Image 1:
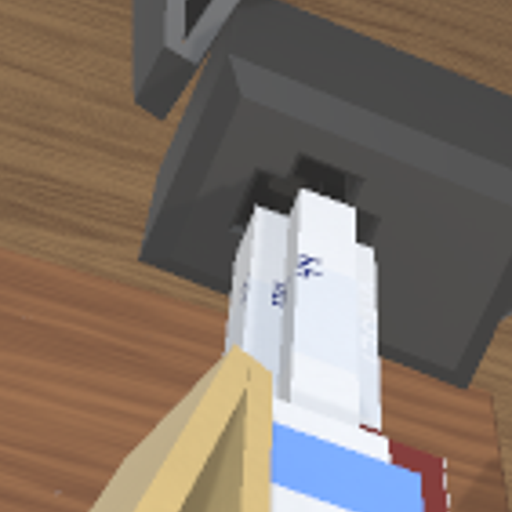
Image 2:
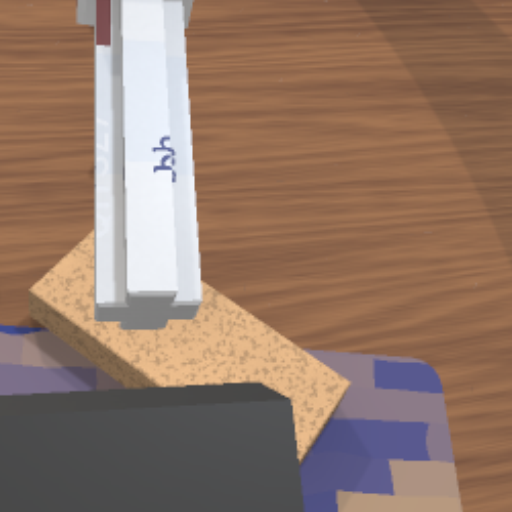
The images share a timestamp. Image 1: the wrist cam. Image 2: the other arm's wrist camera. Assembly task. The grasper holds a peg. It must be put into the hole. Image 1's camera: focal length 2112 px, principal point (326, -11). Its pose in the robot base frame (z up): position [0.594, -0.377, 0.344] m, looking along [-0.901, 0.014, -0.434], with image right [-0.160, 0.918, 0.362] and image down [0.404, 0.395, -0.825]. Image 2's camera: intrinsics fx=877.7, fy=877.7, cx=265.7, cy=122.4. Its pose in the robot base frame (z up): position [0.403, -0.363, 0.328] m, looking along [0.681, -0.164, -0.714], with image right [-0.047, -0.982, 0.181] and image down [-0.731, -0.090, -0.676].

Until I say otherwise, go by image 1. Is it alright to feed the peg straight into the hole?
Not yet. Shift the peg 1.4 mm to the far side. Then slide it straight in.
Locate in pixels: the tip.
(305, 251)
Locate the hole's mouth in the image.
(304, 223)
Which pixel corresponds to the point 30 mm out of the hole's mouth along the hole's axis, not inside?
(298, 384)
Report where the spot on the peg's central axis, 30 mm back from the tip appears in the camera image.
(297, 427)
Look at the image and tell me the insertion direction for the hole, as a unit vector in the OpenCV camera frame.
[0.01, -0.28, 0.96]
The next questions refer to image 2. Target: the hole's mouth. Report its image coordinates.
(145, 412)
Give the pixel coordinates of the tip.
(147, 313)
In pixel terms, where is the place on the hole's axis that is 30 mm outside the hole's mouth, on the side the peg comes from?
(137, 140)
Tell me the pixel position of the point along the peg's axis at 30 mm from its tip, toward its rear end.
(139, 66)
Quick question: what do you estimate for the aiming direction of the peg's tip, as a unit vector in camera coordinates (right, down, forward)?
[0.10, 0.85, -0.52]
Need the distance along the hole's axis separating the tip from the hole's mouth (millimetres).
9.2 mm
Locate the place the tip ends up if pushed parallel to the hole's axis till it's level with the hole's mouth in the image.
(150, 408)
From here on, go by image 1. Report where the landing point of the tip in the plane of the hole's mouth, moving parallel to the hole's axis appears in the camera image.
(306, 208)
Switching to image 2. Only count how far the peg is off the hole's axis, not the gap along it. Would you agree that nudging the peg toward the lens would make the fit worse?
Yes
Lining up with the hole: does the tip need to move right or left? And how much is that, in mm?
Left, 0.5 mm
